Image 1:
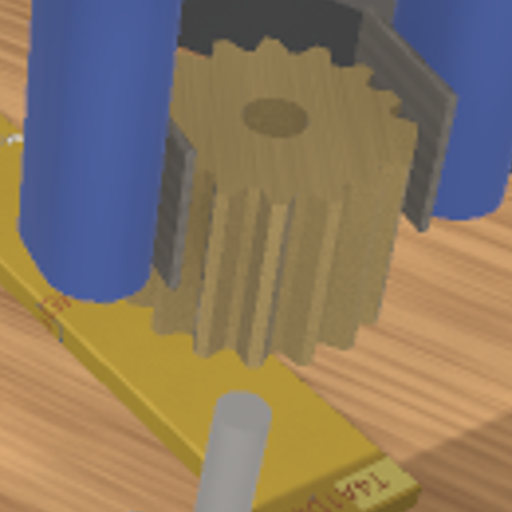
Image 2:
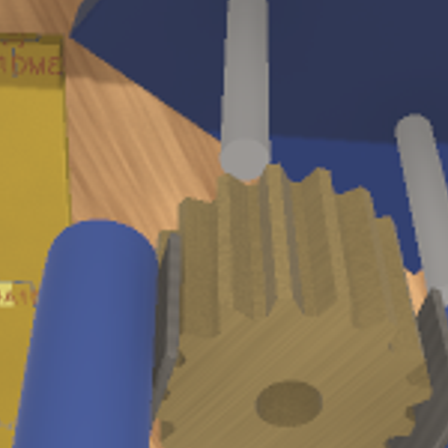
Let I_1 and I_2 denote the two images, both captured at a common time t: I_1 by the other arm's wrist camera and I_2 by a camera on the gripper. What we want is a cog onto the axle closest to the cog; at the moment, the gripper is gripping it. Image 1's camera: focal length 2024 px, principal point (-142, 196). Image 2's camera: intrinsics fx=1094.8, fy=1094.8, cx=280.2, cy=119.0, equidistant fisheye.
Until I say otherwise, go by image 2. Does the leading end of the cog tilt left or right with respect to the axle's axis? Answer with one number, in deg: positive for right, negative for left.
-2
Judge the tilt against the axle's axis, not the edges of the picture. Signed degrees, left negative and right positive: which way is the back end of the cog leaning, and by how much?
+2°
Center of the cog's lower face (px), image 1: (249, 277)
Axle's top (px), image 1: (243, 411)
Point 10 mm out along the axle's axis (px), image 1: (256, 352)
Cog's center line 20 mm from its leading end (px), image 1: (271, 142)
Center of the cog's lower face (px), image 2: (277, 266)
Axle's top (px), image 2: (244, 159)
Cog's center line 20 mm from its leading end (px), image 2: (287, 381)
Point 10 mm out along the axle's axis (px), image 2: (244, 200)
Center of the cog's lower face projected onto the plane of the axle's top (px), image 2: (274, 158)
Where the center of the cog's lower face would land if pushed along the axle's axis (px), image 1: (219, 424)
